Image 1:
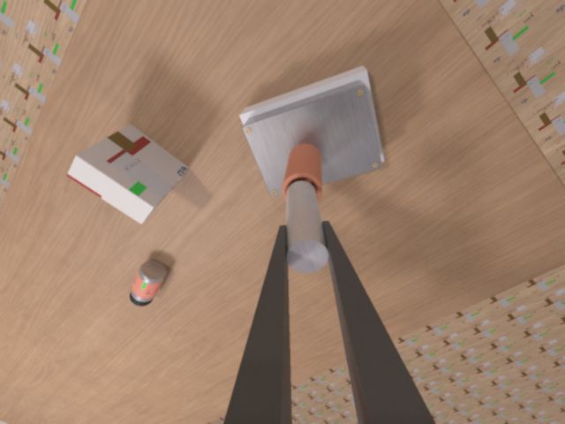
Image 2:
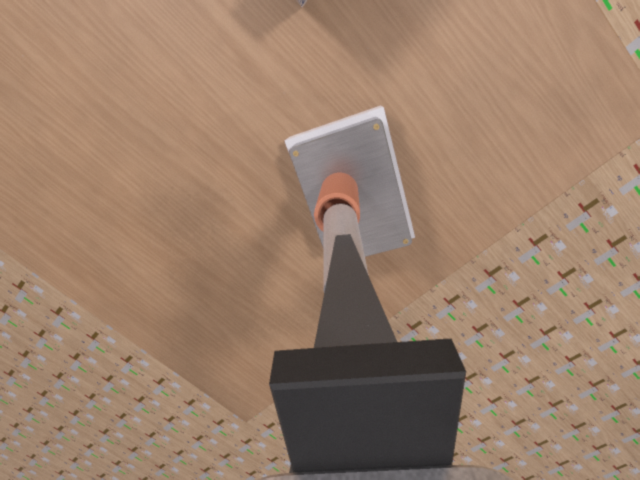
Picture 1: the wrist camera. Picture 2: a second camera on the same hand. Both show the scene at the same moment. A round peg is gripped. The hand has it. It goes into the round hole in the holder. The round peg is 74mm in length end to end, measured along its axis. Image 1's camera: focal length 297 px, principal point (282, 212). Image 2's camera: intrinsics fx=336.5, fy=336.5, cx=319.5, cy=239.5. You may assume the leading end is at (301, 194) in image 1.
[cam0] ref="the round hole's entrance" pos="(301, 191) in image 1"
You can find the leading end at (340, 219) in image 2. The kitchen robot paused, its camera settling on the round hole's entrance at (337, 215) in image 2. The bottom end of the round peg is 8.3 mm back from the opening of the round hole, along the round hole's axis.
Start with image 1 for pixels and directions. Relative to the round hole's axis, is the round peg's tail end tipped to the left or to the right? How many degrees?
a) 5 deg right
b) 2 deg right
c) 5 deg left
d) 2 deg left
a
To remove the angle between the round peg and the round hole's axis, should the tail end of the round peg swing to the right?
no
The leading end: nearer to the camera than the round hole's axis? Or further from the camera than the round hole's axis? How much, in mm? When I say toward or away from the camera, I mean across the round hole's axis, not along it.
nearer, 2.3 mm
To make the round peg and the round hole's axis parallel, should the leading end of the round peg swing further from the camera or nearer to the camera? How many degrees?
nearer, 4 deg
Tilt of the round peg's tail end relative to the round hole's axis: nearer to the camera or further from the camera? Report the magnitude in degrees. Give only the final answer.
nearer, 4 deg
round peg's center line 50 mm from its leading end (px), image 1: (304, 231)
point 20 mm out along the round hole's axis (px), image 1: (300, 205)
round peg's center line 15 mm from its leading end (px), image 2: (341, 230)
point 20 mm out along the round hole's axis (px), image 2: (335, 226)
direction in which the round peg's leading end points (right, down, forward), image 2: [0.01, -0.49, 0.87]
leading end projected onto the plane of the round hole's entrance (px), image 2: (340, 215)
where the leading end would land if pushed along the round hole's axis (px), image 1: (301, 188)
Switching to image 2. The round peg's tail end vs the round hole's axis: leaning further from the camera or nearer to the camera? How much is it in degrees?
further, 5 deg
